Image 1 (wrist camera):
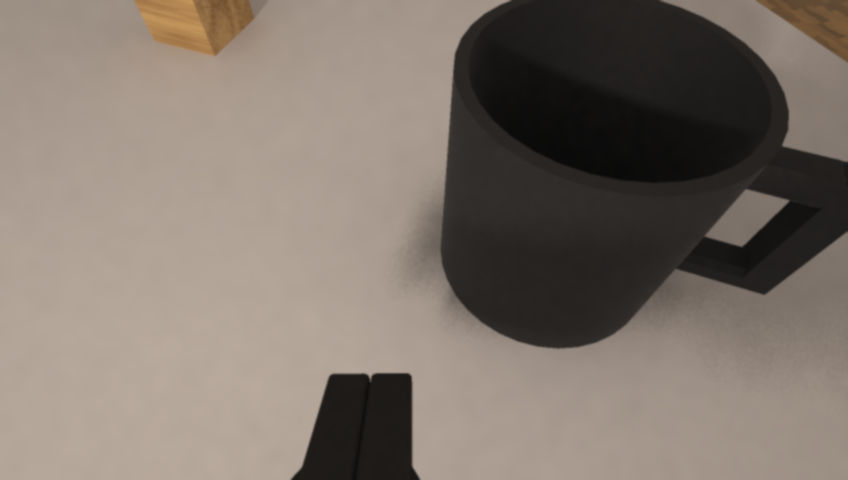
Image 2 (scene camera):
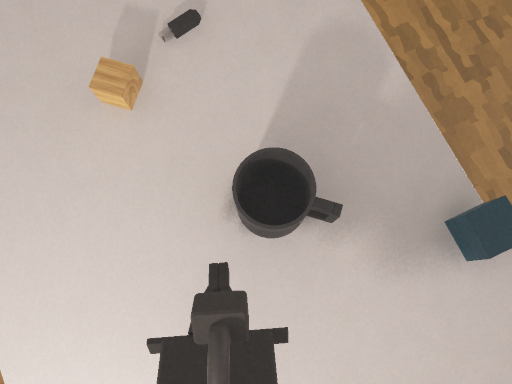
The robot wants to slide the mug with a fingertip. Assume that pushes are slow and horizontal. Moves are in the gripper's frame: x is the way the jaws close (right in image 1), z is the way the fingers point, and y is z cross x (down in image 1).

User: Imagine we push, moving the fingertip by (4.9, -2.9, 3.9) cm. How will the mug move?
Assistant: It slides along with almost no turn.

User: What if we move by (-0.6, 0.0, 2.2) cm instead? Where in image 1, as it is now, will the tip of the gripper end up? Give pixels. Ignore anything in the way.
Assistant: (354, 353)

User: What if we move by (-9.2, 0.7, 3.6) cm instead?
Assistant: (73, 349)

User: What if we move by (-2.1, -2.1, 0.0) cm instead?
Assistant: (264, 323)

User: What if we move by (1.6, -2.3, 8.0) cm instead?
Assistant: (433, 212)
